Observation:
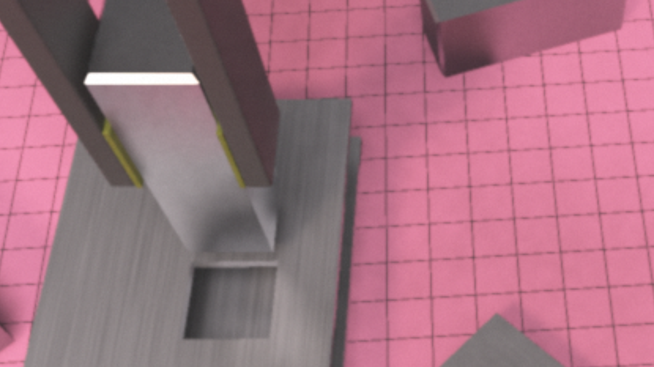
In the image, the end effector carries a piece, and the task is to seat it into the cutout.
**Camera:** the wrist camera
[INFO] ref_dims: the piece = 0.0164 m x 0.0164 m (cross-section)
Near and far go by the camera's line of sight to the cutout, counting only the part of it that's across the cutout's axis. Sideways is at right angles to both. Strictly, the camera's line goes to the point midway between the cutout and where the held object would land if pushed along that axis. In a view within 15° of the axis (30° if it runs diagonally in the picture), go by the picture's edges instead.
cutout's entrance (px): (229, 299)
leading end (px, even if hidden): (236, 218)
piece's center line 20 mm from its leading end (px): (204, 153)
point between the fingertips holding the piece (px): (197, 150)
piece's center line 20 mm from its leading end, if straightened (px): (202, 150)
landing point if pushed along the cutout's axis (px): (241, 228)
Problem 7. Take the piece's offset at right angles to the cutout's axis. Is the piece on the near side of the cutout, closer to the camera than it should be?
No
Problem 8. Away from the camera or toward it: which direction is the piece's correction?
Toward the camera.
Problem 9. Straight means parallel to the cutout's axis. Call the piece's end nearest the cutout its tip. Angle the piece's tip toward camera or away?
toward
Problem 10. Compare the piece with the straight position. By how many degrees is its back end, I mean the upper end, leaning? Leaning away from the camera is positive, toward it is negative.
-2.3°
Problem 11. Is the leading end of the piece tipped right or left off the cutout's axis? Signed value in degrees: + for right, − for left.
-0.4
